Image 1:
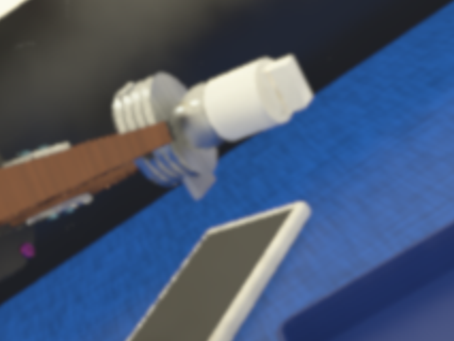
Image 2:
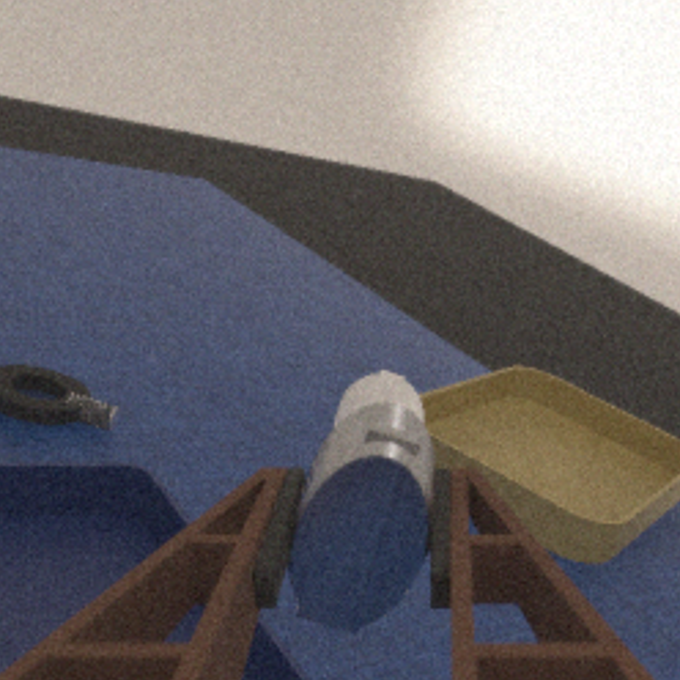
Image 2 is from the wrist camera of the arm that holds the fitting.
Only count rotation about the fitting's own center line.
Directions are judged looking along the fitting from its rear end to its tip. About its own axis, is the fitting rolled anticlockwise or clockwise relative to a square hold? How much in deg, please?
Clockwise, 19°
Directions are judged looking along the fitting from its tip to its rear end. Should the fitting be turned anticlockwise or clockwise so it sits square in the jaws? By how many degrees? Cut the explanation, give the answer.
Clockwise, 19°
